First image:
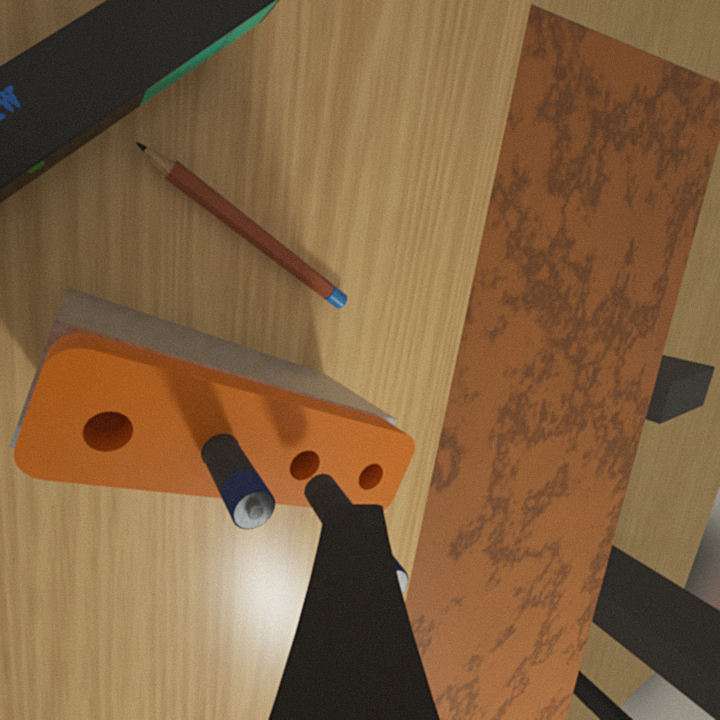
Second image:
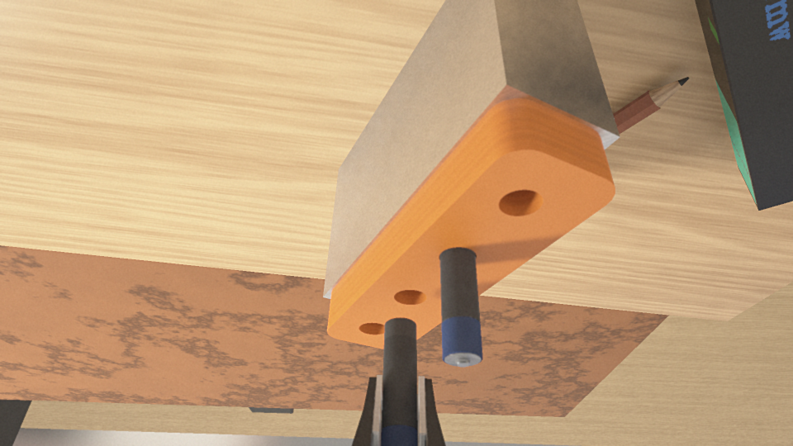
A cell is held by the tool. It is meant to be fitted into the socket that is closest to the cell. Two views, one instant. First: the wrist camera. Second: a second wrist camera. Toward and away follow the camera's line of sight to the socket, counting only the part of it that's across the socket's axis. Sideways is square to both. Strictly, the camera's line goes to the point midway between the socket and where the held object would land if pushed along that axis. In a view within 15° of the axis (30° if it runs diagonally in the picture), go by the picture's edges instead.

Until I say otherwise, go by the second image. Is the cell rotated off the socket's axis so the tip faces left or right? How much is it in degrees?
1° left
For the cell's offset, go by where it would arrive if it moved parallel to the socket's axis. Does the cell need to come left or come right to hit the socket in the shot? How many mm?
Right, 3 mm
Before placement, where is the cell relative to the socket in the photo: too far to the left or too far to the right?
It's too far to the left.
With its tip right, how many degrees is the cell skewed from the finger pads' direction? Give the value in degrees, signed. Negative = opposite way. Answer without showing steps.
-1
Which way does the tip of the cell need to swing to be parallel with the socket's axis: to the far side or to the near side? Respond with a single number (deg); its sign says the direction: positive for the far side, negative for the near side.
-5
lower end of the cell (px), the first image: (319, 487)
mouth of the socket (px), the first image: (305, 465)
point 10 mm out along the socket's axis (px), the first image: (318, 480)
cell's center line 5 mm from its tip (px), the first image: (325, 496)
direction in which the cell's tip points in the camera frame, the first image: [-0.44, -0.29, 0.85]
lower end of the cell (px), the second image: (400, 324)
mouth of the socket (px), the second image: (410, 297)
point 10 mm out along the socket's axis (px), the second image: (409, 325)
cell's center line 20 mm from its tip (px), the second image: (399, 383)
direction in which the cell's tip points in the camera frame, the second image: [0.01, -0.76, 0.65]
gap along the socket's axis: 10 mm
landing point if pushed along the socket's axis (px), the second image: (401, 297)
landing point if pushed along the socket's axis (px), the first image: (306, 473)
